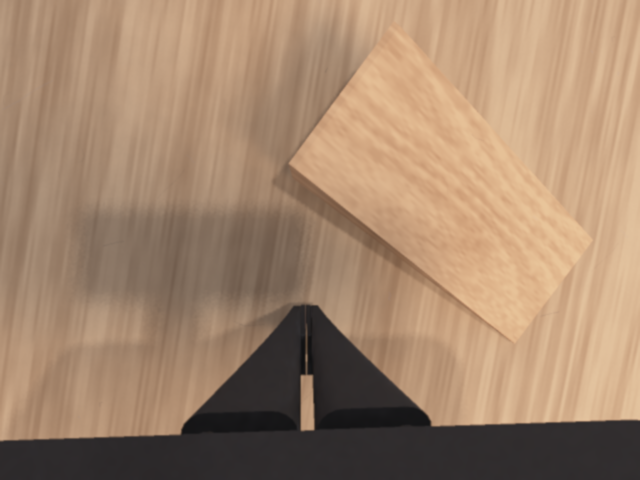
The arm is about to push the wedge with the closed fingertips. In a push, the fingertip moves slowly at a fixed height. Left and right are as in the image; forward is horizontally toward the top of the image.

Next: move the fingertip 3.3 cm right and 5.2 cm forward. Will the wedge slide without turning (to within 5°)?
No

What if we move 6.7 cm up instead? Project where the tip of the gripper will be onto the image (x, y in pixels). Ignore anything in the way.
[307, 413]

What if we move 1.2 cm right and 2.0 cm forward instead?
[341, 265]

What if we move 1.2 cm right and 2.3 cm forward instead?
[339, 257]

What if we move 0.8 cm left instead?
[281, 323]

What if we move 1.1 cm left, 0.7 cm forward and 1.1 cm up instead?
[272, 310]
